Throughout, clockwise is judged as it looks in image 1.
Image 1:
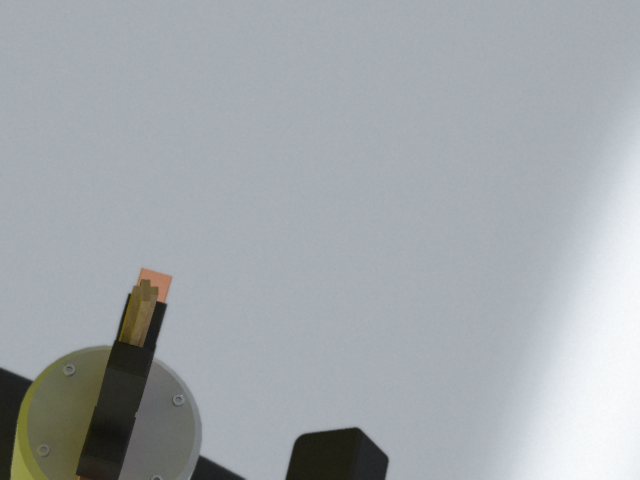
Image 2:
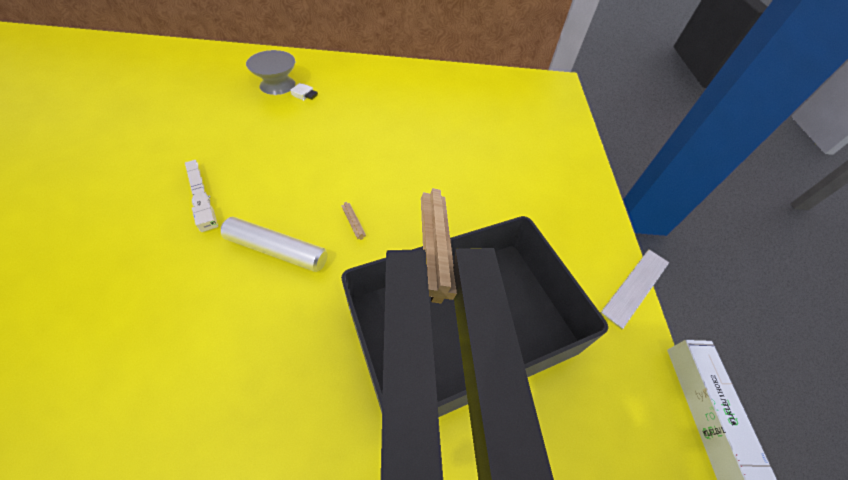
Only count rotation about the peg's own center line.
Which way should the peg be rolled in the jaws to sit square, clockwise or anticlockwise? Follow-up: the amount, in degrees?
Clockwise, 15°
